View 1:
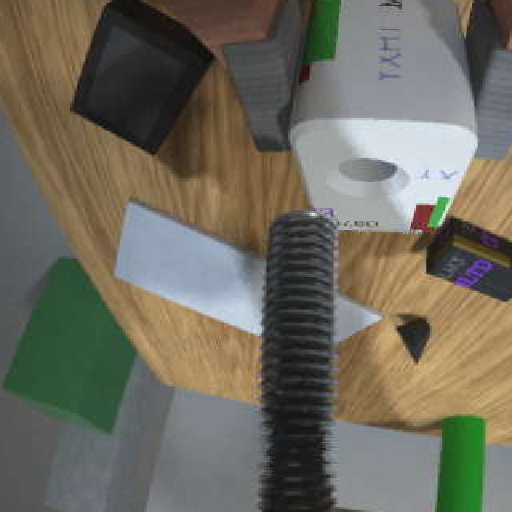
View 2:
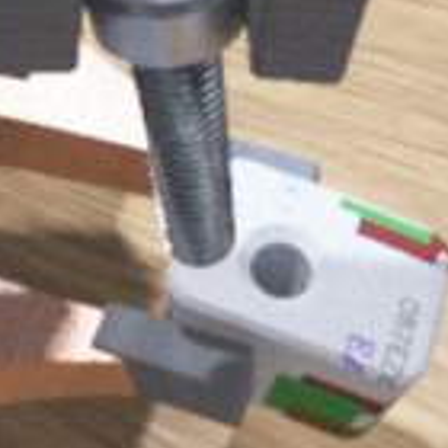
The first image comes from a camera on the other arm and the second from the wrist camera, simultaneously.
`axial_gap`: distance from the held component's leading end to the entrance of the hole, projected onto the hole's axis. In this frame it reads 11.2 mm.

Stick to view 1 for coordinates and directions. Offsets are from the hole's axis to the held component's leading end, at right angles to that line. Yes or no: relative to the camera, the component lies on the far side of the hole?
No
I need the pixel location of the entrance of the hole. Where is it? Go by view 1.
[367, 179]
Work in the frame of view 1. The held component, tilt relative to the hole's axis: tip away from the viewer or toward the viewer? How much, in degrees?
9.8° away
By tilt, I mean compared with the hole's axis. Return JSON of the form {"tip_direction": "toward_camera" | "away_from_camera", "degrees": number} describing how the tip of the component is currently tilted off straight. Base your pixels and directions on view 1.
{"tip_direction": "away_from_camera", "degrees": 9.8}
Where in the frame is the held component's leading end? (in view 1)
[303, 227]
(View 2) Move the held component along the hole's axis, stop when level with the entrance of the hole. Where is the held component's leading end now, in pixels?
[194, 283]
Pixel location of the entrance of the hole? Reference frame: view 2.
[283, 263]
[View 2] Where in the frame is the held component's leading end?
[201, 240]
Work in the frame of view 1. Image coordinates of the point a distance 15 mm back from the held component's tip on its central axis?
[298, 359]
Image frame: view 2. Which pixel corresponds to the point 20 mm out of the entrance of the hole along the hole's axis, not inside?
[314, 178]
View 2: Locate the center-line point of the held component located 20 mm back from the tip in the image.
[184, 117]
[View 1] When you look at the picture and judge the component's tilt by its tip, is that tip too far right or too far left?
The tip is too far left.
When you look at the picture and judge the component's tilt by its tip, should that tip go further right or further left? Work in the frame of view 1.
The tip should go further right.
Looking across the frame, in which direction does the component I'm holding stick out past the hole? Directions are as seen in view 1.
To the left.
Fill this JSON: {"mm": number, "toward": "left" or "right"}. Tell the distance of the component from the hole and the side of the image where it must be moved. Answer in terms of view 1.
{"mm": 7.6, "toward": "right"}
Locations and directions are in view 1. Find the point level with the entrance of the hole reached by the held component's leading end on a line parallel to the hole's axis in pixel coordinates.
[310, 143]
